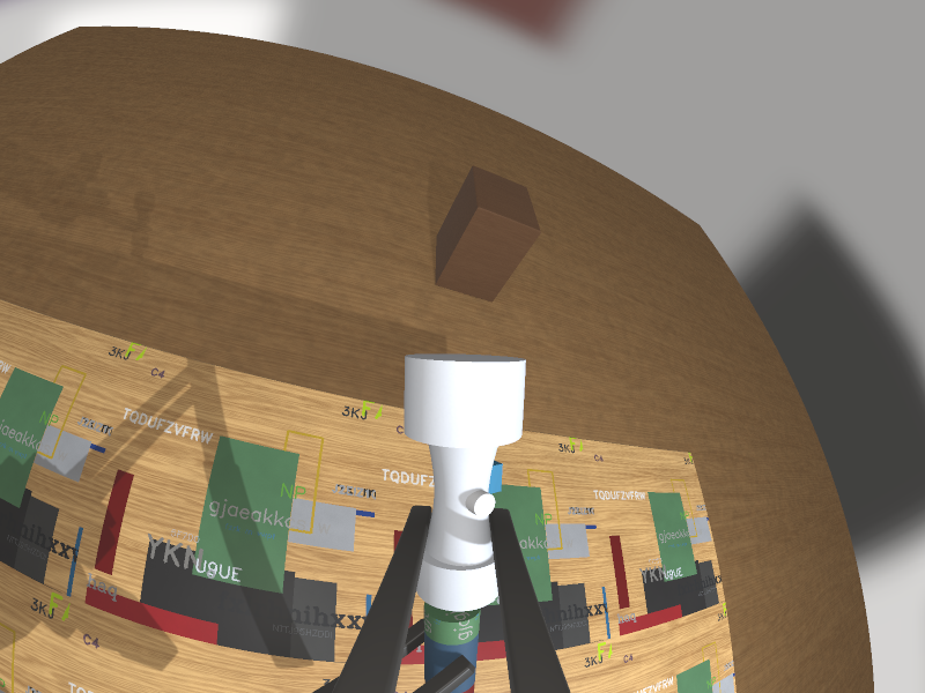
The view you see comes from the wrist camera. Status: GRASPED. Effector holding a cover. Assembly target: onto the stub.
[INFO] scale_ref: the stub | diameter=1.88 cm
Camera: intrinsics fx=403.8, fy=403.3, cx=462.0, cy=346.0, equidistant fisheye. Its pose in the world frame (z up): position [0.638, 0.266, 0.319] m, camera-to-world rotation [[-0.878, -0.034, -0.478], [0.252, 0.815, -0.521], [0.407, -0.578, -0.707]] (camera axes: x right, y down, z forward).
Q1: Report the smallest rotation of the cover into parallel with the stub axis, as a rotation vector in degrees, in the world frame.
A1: [2, -1, -1]
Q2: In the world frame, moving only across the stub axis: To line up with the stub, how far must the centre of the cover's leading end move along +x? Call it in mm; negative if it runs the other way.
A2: 2
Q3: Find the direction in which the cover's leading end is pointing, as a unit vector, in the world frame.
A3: [-0.02, 0.79, -0.61]
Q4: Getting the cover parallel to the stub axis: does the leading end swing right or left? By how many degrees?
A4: 0°
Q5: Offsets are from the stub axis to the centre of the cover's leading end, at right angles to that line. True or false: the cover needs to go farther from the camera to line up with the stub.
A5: False
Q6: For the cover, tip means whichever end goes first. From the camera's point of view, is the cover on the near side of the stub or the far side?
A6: The far side.
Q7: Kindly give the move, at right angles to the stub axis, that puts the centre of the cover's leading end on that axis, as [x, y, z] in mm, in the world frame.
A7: [2.5, 0.8, 1.1]
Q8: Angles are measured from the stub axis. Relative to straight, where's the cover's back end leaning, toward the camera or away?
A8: It's leaning toward the camera.
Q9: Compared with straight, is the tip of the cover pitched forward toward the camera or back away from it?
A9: The tip is pitched back away from the camera.
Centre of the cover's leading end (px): [457, 586]
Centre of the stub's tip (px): [452, 605]
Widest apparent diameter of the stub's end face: 56 px
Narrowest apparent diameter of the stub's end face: 31 px
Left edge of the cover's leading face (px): [415, 584]
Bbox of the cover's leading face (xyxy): [415, 565, 499, 611]
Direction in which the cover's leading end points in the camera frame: [-0.03, 1.00, 0.03]
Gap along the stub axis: 7 mm
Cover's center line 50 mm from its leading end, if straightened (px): [463, 445]
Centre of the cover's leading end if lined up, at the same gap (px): [452, 590]
